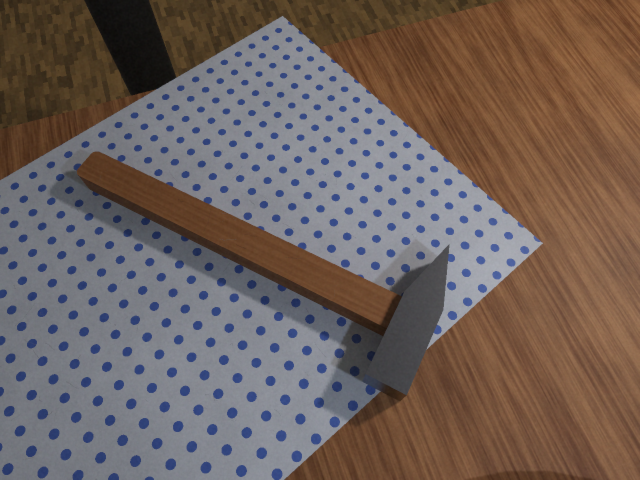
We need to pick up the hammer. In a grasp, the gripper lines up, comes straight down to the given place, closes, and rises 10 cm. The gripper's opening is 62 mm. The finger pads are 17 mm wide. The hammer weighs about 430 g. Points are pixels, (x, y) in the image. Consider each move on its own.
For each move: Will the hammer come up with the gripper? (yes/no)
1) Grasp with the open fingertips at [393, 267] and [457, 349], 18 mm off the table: yes
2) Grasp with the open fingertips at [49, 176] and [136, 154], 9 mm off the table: no
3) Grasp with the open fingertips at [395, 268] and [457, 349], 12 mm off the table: yes
